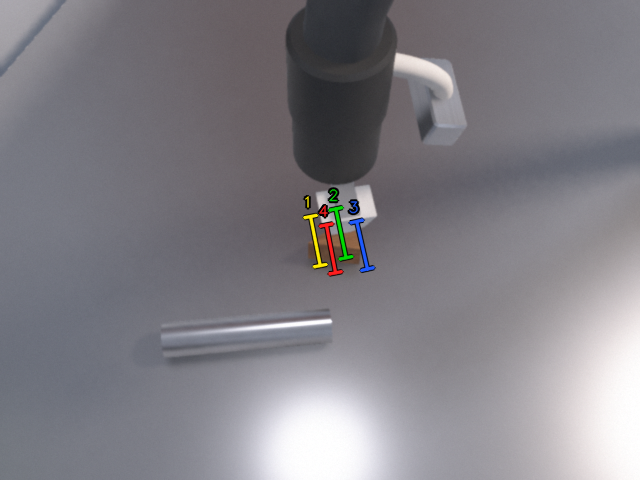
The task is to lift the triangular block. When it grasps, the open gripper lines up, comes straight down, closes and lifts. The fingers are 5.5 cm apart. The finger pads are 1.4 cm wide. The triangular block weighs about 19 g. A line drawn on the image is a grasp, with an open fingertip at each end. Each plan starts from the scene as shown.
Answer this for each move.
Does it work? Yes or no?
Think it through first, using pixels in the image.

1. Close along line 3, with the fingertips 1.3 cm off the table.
Open fingertips: [356, 221] and [367, 269]
Way in: clear.
The fingers overlap it by 2.1 cm from their tips.
Width at the pads: 3.7 cm
Once gripped, the pads press on it about 10° from head-on.
Weight: about 19 g
Center of mass: [339, 243], 1.8 cm horizontally from the middle of where it's gripped
The pads can hold that.
Answer: Yes

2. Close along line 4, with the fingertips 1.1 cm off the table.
Open fingertips: [326, 225] and [335, 272]
Way in: clear.
The fingers overlap it by 2.4 cm from their tips.
Width at the pads: 2.5 cm
Once gripped, the pads press on it about 20° from head-on.
Weight: about 19 g
Center of mass: [339, 243], 0.9 cm horizontally from the middle of where it's gripped
The pads can hold that.
Answer: Yes
